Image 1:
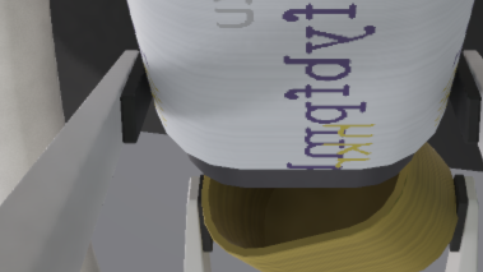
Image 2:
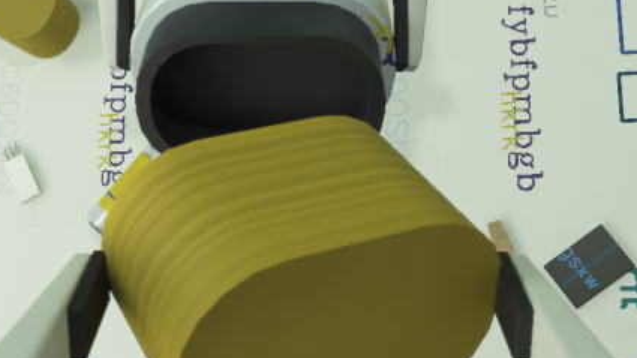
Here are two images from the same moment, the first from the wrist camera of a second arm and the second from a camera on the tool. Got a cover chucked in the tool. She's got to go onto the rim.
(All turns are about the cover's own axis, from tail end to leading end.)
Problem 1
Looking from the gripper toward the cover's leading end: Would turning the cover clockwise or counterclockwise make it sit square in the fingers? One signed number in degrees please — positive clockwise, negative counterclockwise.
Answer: -4
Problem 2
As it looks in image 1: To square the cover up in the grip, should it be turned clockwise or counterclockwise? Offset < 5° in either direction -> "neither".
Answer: neither
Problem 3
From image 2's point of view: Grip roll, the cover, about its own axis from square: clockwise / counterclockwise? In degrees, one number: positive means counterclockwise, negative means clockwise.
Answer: -4
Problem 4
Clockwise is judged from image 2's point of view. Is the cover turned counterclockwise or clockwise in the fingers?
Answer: clockwise
